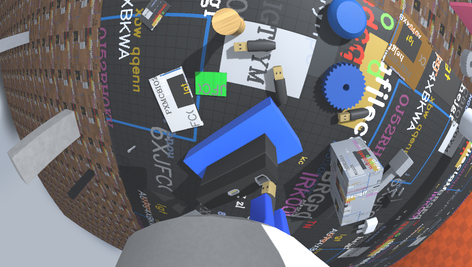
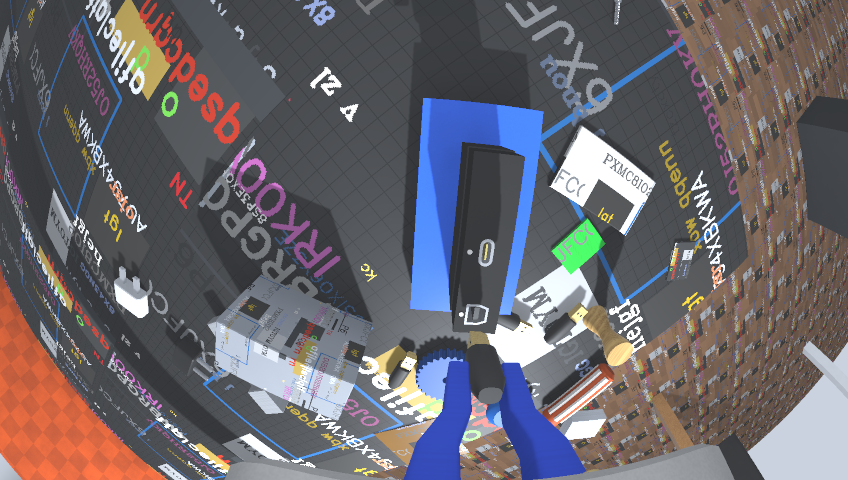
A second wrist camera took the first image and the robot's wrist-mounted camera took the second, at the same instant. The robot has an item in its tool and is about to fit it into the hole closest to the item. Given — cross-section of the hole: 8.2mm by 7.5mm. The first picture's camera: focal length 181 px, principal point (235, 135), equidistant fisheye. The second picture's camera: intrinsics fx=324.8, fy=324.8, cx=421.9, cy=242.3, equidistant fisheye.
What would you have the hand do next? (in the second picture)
Tilt the item's rear end 2.1° left and 8.0° farther from the camera, pivoting on its tip. Shift the item 1.5 mm right and 6.3 mm closer to the camera. Then slide it straight in.
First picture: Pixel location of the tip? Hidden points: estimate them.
(269, 184)
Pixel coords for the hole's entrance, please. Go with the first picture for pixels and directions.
(261, 179)
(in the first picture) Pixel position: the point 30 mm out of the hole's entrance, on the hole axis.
(261, 211)
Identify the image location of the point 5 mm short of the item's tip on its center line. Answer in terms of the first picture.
(268, 189)
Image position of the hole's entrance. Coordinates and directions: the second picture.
(476, 314)
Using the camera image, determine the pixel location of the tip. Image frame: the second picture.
(477, 339)
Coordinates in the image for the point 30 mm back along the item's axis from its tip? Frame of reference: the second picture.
(487, 383)
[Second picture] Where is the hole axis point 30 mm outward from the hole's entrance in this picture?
(485, 361)
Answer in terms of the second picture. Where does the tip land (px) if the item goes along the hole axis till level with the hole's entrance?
(475, 327)
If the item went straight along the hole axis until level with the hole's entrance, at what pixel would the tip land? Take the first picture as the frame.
(268, 176)
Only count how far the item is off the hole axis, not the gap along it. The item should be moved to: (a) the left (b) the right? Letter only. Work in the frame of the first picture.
a
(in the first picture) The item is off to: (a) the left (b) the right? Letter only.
b
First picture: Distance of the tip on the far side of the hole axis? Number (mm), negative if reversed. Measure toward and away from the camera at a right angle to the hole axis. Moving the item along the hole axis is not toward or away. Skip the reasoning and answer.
-3.8
